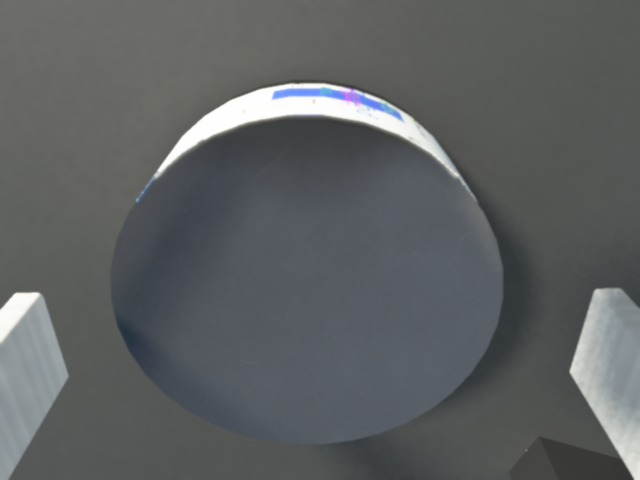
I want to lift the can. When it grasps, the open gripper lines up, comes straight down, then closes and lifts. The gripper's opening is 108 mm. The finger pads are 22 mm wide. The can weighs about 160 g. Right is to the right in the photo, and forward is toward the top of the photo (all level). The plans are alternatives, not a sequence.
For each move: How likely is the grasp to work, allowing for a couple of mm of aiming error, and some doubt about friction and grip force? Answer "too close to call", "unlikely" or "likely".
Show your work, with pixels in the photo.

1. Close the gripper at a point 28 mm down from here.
Open fingertips: (106, 263) and (530, 260)
Their height above the table: 14 mm
Way in: clear.
The fingers overlap it by 21 mm from their tips.
Width at the pads: 84 mm
Once gripped, the pads press on it head-on.
Weight: about 160 g
Center of mass: (308, 269), 0 mm horizontally from the middle of where it's gripped
The pads can hold that.
Answer: likely

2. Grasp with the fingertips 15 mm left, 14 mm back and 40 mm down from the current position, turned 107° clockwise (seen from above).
Open fingertips: (228, 410) and (318, 100)
Their height above the table: 2 mm
Way in: a finger hits the can at (379, 136).
Answer: unlikely

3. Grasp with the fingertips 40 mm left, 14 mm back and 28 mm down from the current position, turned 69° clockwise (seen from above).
Open fingertips: (47, 120) and (253, 436)
Their height above the table: 14 mm
Way in: clear.
The fingers overlap it by 21 mm from their tips.
They meet a corner or a slope.
That's too steep for friction to hold.
Answer: unlikely

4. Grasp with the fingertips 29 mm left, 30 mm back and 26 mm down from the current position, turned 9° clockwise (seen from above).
Open fingertips: (13, 336) and (403, 378)
Their height above the table: 17 mm
Way in: a finger hits the can at (428, 401).
Answer: unlikely

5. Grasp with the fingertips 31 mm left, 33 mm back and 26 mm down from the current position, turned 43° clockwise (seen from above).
Open fingertips: (30, 254) and (346, 453)
Their height above the table: 16 mm
Way in: clear.
The fingers overlap it by 19 mm from their tips.
They meet a corner or a slope.
That's too steep for friction to hold.
Answer: unlikely
